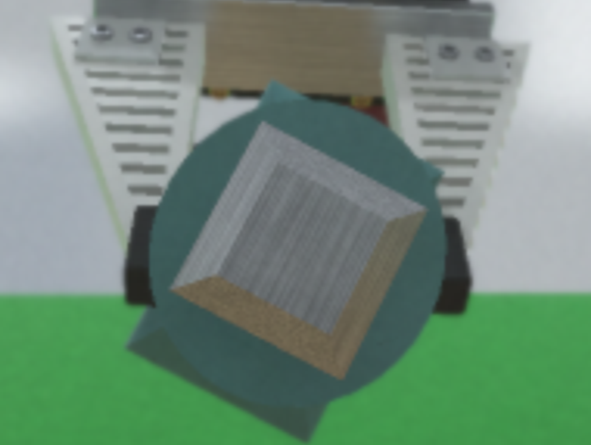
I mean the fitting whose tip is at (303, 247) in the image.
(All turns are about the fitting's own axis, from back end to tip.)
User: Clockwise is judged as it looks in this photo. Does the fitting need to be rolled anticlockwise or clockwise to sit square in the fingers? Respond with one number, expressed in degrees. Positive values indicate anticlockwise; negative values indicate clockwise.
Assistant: 26
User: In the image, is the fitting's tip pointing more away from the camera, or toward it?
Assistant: Toward
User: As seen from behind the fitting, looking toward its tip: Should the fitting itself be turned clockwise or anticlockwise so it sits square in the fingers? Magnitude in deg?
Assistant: 26° clockwise
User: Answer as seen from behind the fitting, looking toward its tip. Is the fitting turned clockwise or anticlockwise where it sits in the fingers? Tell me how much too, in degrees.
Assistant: 26° anticlockwise
